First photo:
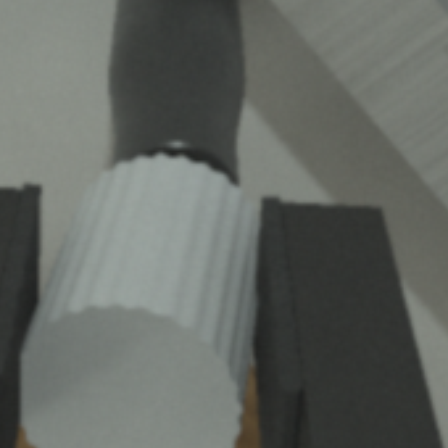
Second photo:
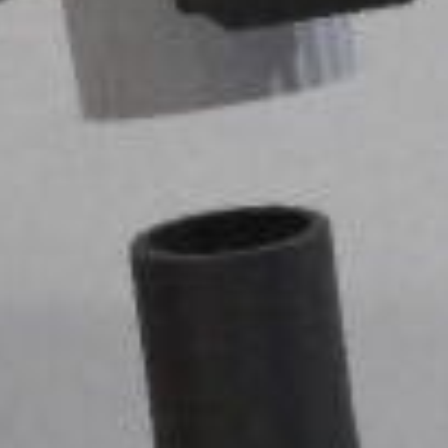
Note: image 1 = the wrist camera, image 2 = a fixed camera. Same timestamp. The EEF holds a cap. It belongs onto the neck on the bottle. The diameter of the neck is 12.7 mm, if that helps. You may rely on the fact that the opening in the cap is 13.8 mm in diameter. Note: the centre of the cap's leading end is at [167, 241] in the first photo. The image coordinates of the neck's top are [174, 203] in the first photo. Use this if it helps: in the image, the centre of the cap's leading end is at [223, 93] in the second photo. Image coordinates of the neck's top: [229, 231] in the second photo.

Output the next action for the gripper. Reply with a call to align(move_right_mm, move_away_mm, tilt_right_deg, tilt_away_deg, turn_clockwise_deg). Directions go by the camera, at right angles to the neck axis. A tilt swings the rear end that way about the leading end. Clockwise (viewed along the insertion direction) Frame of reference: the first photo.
align(0.6, 0.8, 7, -1, 0)
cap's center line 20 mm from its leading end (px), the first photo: [131, 379]
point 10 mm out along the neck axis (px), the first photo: [173, 258]
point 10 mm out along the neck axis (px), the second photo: [209, 74]
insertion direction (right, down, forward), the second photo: [0.11, 0.97, 0.20]
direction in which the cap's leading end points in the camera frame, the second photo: [0.17, 0.98, 0.09]
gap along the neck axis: 8.6 mm
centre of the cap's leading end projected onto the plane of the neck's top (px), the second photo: [239, 226]
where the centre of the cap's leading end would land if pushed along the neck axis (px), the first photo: [168, 195]
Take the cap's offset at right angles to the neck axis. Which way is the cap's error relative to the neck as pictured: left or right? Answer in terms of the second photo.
Right
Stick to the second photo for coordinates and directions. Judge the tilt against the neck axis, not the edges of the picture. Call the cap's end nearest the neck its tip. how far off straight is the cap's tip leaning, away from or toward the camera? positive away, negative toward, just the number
-7°
